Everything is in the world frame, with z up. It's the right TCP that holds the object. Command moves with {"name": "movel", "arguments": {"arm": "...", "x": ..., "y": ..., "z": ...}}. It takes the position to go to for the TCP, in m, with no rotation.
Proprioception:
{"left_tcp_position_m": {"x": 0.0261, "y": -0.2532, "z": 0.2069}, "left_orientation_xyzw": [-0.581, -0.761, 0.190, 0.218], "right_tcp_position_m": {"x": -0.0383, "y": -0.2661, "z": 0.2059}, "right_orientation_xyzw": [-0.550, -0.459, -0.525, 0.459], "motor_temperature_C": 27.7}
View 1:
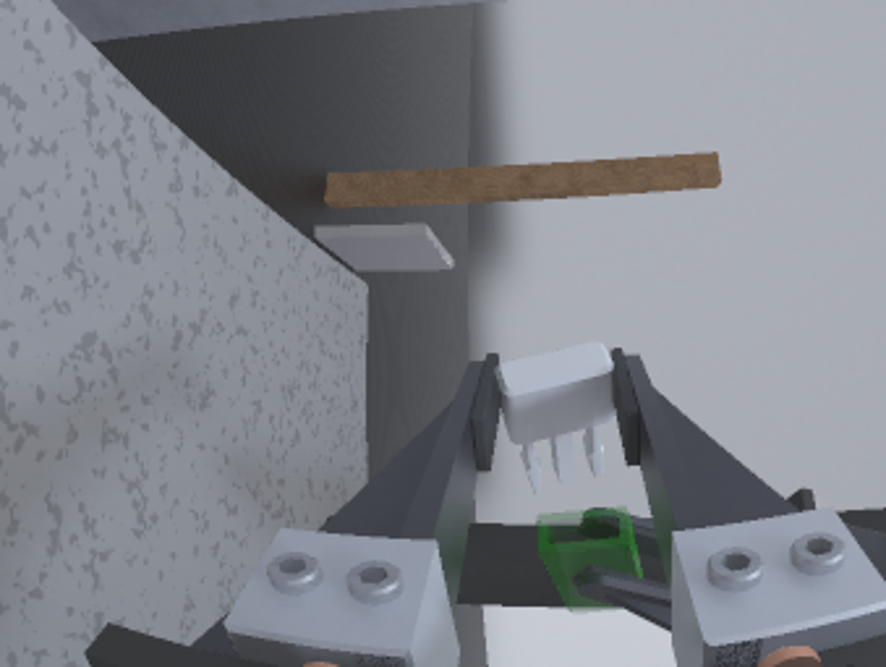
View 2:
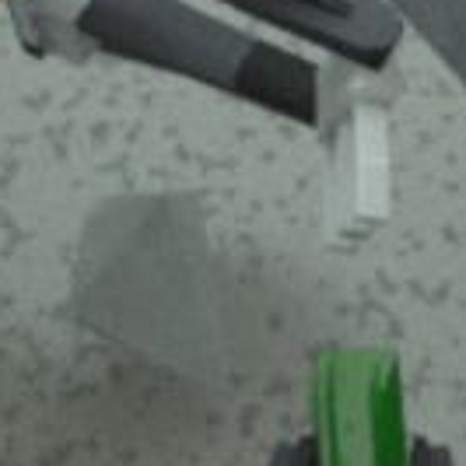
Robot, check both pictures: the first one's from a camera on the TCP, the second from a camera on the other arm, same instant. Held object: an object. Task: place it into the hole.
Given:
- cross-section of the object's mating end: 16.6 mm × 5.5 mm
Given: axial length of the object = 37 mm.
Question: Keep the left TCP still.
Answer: {"name": "movel", "arguments": {"arm": "left", "x": 0.0261, "y": -0.2532, "z": 0.2069}}
